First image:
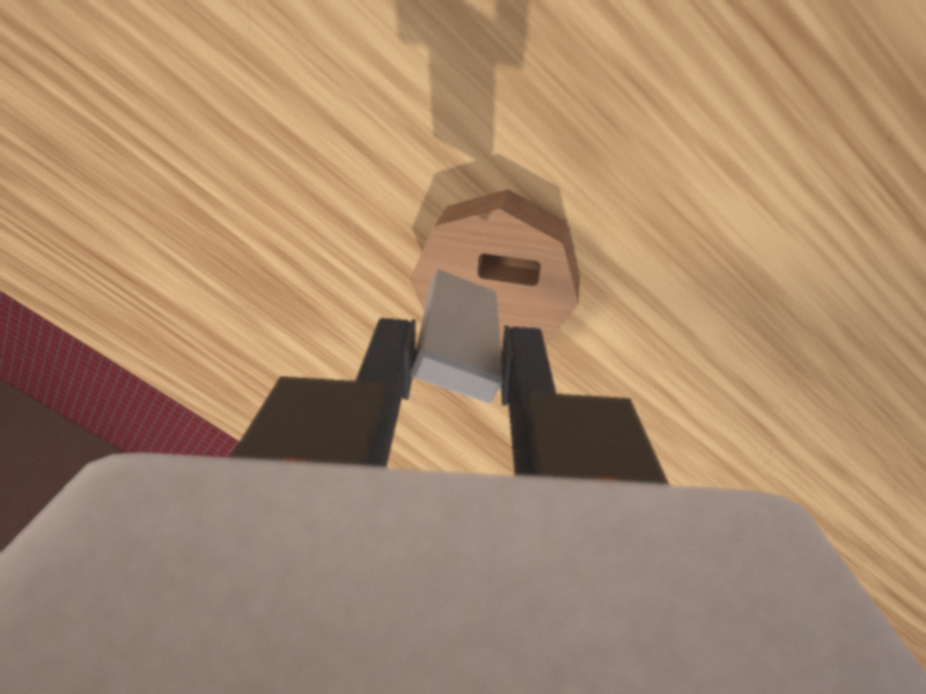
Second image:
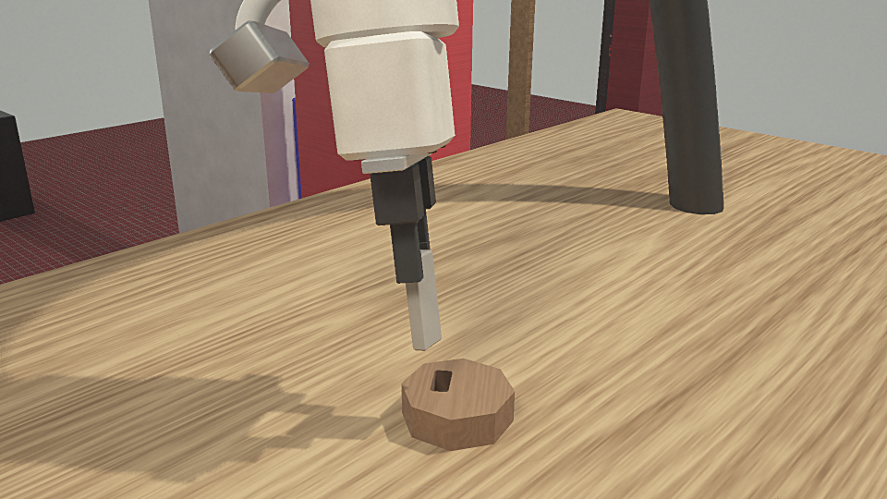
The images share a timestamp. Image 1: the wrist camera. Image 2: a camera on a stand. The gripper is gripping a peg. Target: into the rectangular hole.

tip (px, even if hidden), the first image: (462, 289)
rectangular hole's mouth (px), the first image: (508, 269)
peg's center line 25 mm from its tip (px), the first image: (460, 326)
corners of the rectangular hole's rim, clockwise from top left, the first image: (478, 252), (541, 261), (537, 287), (476, 278)
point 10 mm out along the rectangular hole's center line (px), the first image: (504, 283)
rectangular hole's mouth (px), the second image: (441, 380)
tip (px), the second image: (427, 345)
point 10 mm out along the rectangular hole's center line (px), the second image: (441, 365)
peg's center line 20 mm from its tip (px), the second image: (423, 309)
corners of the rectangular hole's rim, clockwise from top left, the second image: (435, 369), (452, 371), (448, 392), (429, 390)
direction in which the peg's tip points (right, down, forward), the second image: [0.10, 0.97, 0.20]
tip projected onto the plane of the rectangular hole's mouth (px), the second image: (427, 390)
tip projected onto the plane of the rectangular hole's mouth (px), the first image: (479, 250)
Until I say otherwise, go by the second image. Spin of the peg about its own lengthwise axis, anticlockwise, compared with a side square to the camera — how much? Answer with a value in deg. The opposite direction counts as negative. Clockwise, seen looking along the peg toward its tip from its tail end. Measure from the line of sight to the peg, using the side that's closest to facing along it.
-30
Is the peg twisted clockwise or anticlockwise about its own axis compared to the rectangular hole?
clockwise
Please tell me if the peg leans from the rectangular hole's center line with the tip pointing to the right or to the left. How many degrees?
right, 6°
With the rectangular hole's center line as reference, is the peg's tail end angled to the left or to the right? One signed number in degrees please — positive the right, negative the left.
-6
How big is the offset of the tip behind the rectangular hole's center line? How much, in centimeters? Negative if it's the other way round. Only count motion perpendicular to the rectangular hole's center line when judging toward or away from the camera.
-1.00
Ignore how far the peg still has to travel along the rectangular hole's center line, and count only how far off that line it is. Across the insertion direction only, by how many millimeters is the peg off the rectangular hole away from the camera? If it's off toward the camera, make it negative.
-10.0 mm
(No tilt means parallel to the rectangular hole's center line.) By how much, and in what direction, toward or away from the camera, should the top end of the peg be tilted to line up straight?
11° toward the camera
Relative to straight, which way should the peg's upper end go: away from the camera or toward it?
Its upper end should go toward the camera.
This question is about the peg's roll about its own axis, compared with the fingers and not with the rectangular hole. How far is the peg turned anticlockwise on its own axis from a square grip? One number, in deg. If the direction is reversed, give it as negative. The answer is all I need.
-19
